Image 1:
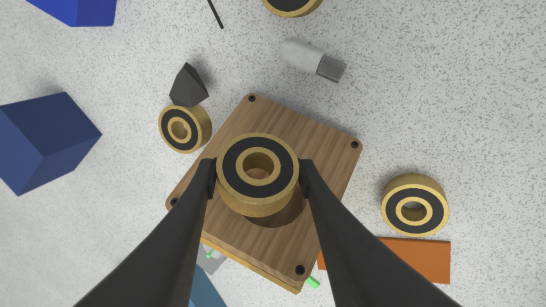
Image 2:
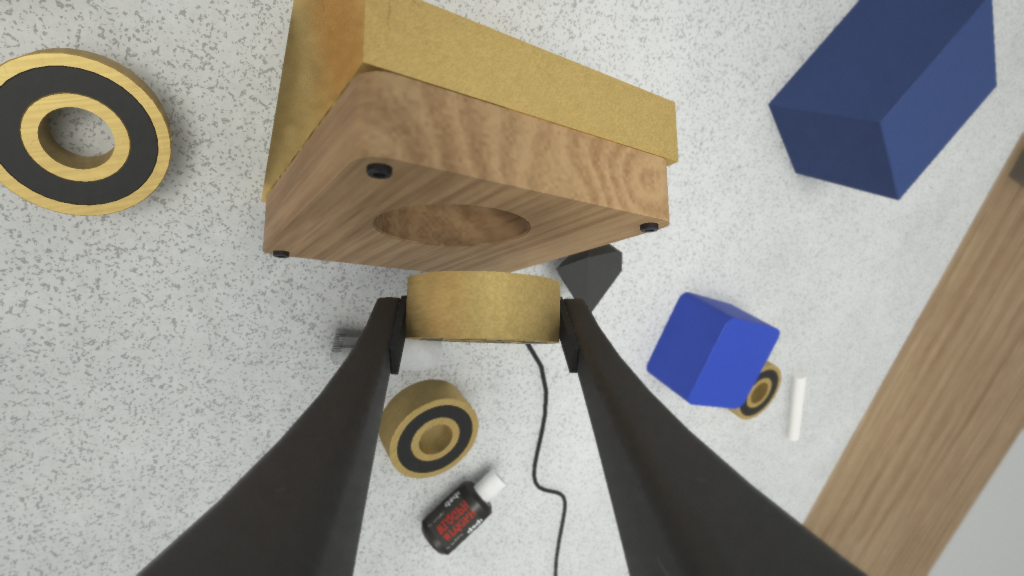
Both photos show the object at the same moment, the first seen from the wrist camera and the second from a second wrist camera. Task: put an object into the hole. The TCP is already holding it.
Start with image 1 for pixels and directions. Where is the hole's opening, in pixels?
(270, 191)
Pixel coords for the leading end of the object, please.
(256, 180)
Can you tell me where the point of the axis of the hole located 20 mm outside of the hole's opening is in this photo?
(273, 175)
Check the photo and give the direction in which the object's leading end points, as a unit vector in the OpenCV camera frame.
[-0.11, 0.55, 0.83]
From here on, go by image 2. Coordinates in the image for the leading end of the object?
(484, 282)
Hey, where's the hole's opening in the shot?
(452, 228)
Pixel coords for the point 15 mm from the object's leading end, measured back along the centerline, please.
(482, 339)
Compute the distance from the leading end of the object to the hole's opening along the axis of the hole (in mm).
14.7 mm
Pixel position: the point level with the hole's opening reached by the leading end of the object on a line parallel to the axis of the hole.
(484, 228)
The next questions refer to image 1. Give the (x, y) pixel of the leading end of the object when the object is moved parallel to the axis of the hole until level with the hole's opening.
(255, 191)
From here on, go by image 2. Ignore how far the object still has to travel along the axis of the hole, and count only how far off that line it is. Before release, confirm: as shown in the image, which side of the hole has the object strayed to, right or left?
Right
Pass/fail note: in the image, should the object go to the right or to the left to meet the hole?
To the left
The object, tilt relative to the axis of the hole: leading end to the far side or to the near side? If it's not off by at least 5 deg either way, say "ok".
ok
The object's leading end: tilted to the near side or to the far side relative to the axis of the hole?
Near side
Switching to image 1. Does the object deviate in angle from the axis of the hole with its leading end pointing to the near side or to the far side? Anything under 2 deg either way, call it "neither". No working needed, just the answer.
Near side
